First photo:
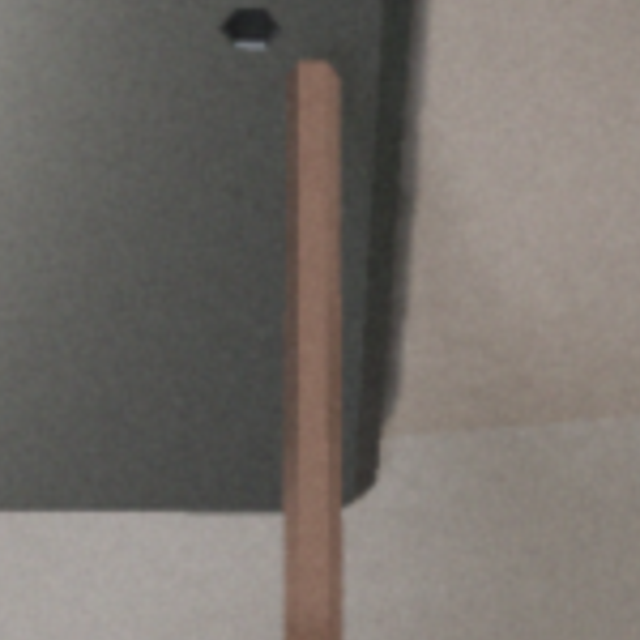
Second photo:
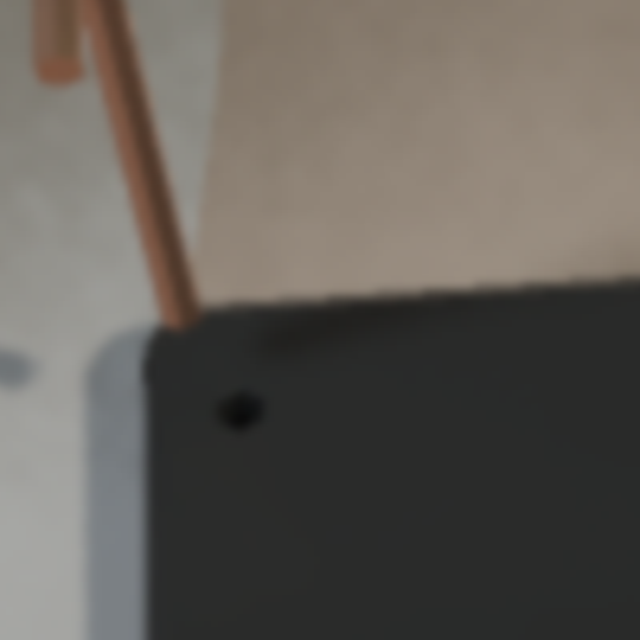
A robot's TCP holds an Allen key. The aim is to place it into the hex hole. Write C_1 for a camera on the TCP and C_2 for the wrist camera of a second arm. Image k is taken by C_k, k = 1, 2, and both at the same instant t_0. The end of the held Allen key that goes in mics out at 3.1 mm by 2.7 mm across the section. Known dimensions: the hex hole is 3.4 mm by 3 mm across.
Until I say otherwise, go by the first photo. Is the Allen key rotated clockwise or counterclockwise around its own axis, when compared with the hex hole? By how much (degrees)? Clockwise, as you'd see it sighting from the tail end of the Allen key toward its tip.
Hard to tell from this view: probably between 17° clockwise and 12° counterclockwise. A closer look or another angle would help.
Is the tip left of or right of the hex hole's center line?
right
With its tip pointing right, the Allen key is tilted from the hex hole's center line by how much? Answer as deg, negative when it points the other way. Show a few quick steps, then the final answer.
Tip at (312, 74)
30 mm back along its center line: (312, 492)
If it were straight, that would be at (312, 492)
The difference has a component of 0.0 px right
At about 18.97 px/mm, that's 0.0 / 18.97 = 0.0 mm
Its tail end leans asin(0.0 / 30) = 0° that way
Answer: 0
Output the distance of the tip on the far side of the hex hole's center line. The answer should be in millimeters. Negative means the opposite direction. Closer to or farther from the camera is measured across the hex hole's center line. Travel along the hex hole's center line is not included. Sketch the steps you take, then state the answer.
The first photo: tip at (312, 74), hex hole at (250, 28)
The second photo: tip at (181, 313), hex hole at (239, 408)
Let g be the gap along the axis, d the offset away from the first photo's camera, and s the offset to the right in the first photo
s ≈ 3.8 mm
In the first photo it looks 2.6 mm out along the axis: 0.72 g + 0.69 d - 0.01 s = 2.6
In the second photo it looks -2.3 mm across the axis (right is positive): 0.98 d + 0.18 s = -2.3
Solving: g = 6.6 mm, d = -3.0 mm
Answer: -3.0
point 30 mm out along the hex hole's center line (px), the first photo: (243, 423)
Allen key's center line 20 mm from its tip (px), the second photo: (138, 142)
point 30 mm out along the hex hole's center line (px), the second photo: (178, 157)
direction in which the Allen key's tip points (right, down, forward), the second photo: [0.01, 0.42, 0.91]
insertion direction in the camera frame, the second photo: [0.01, 0.42, 0.91]
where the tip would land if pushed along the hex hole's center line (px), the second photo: (194, 365)
